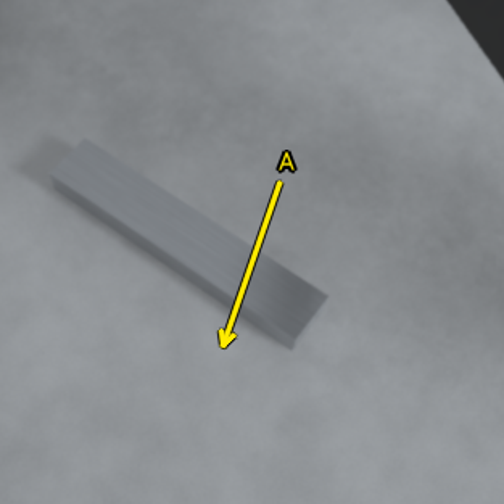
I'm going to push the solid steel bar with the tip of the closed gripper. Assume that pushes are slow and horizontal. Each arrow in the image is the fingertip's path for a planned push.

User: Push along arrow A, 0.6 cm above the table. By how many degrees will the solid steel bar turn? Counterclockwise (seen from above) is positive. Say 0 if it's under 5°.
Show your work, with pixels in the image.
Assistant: The push goes from (279, 183) to (223, 345).
In the image, it goes mostly down.
The center of mass is at (183, 239).
The push's line passes right of the center of mass.
Pushing down, right of the center of mass, turns it clockwise.
Answer: -38
